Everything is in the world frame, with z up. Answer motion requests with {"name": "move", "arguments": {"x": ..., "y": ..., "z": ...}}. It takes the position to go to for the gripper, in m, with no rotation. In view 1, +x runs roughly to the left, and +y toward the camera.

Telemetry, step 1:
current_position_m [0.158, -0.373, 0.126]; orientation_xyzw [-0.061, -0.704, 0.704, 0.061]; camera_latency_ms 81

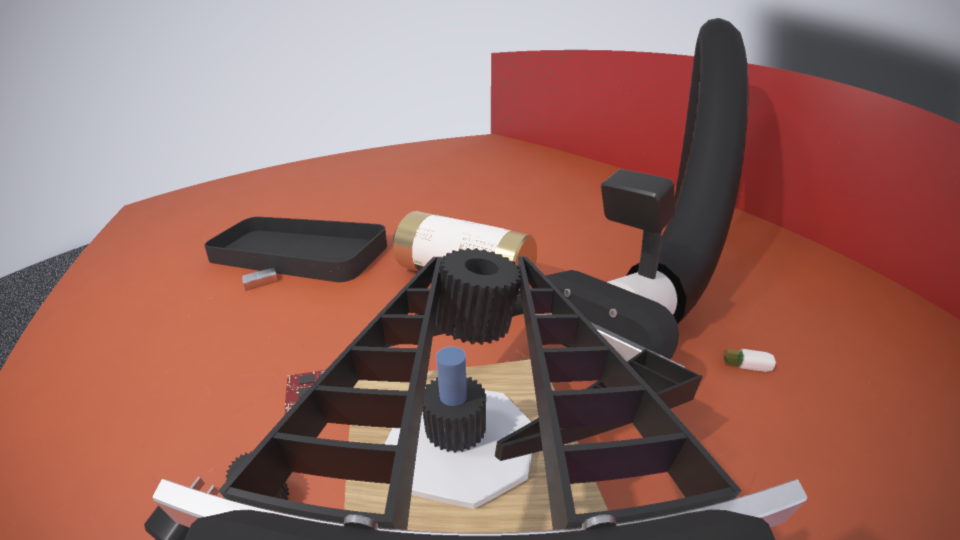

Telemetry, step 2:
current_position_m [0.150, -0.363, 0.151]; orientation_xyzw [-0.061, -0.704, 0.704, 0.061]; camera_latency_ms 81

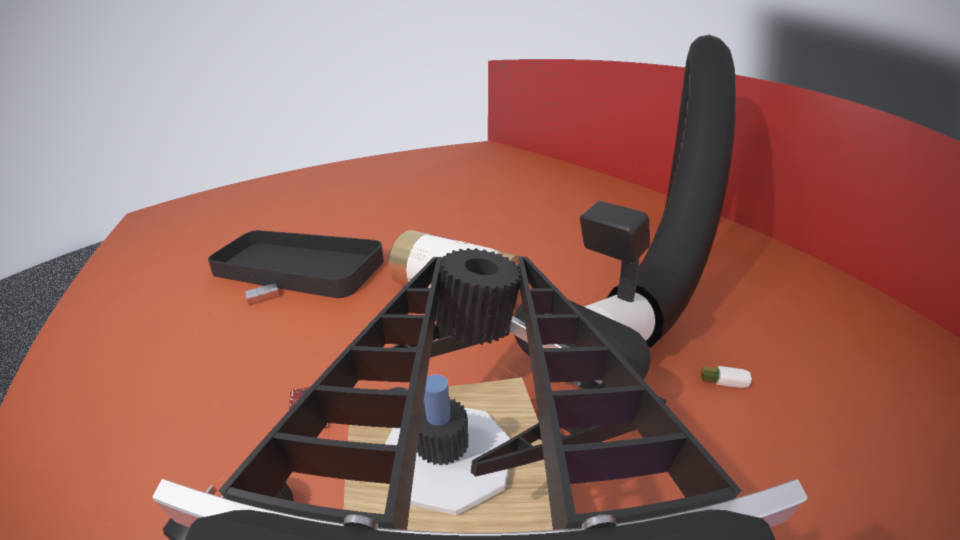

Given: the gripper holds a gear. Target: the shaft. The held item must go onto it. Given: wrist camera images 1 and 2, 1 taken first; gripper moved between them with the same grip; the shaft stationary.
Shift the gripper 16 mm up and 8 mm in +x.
{"name": "move", "arguments": {"x": 0.158, "y": -0.363, "z": 0.167}}
